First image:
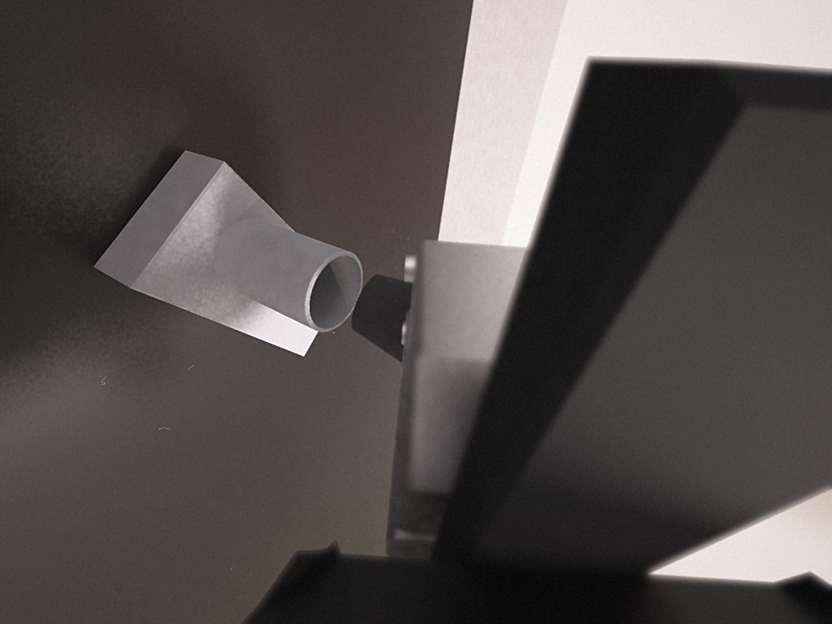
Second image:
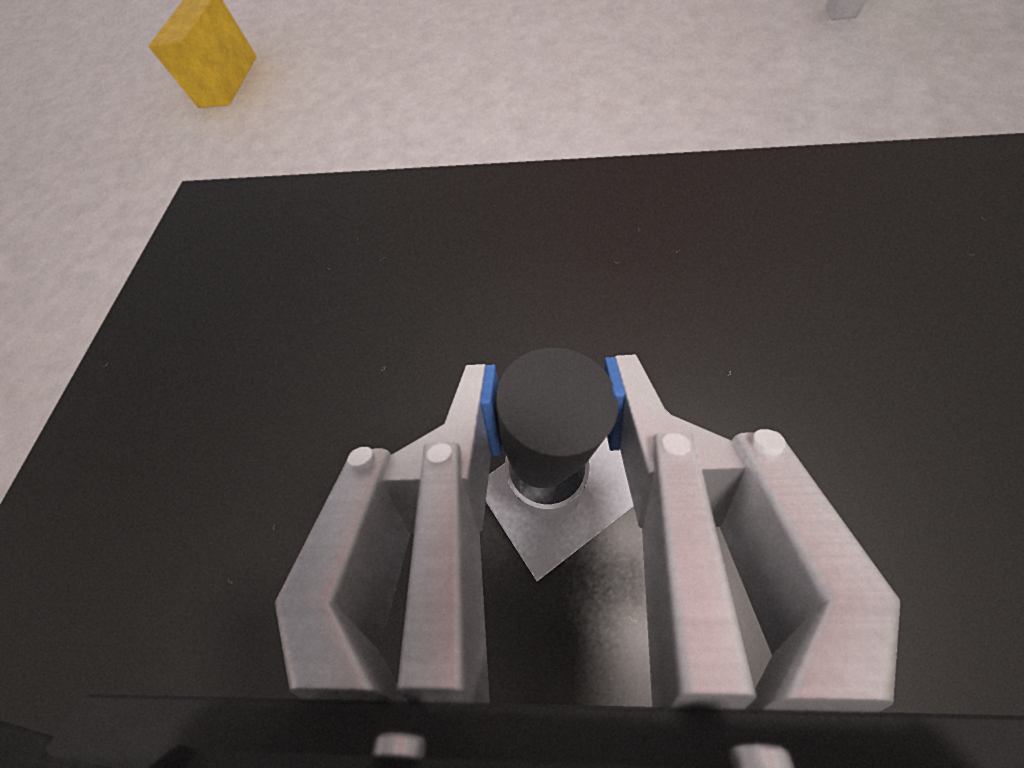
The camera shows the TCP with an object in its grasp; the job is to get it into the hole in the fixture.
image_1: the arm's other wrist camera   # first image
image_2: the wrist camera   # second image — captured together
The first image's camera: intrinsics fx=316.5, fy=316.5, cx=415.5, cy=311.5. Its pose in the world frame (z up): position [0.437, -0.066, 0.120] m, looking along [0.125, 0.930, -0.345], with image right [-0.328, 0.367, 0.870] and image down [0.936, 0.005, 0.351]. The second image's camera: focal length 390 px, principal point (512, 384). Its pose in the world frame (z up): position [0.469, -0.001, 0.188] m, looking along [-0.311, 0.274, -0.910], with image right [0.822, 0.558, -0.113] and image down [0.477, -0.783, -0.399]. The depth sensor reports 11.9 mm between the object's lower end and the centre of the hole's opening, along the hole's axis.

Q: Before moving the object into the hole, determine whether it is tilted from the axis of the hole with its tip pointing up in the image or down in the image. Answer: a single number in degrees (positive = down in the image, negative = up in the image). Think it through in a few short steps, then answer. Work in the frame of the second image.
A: Tip at (541, 456)
30 mm back along its center line: (553, 412)
If it were straight, that would be at (535, 425)
The difference has a component of 13.4 px up in the image
At about 4.18 px/mm, that's 13.4 / 4.18 = 3.2 mm
Its back end leans asin(3.2 / 30) = 6° that way, so its tip points down in the image
Answer: 6
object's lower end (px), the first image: (368, 302)
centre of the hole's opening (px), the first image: (337, 293)
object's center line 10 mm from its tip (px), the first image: (397, 315)
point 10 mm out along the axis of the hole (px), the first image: (363, 303)
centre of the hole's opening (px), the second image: (546, 464)
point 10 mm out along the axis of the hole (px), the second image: (545, 457)
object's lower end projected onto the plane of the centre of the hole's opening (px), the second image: (542, 464)
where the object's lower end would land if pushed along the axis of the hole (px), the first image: (337, 290)
